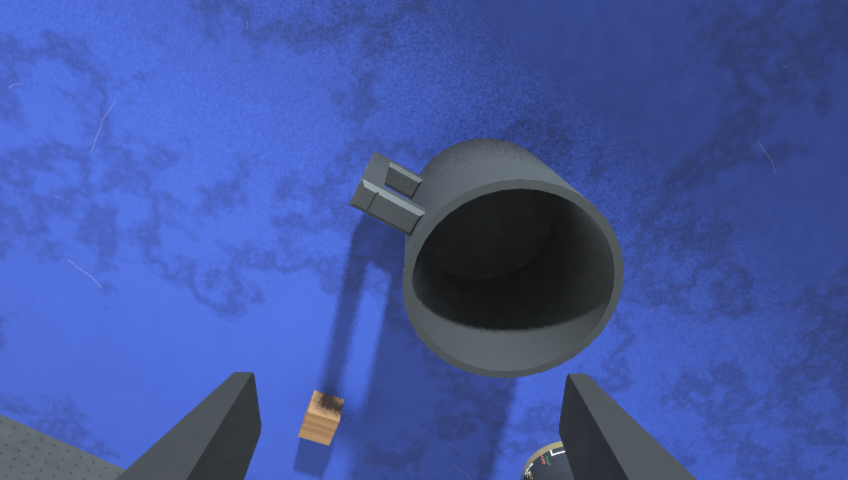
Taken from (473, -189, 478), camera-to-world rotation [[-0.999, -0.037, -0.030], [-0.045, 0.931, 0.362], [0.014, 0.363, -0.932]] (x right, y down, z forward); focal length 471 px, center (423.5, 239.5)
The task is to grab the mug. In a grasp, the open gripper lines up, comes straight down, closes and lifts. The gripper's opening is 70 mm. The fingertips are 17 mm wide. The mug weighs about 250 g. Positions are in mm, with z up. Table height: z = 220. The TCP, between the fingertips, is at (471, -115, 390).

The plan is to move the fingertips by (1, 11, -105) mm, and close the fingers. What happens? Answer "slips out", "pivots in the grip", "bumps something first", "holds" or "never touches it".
holds

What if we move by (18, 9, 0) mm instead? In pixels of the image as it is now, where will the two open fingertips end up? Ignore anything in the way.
(185, 429) and (483, 429)

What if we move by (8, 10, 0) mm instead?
(226, 432) and (522, 433)
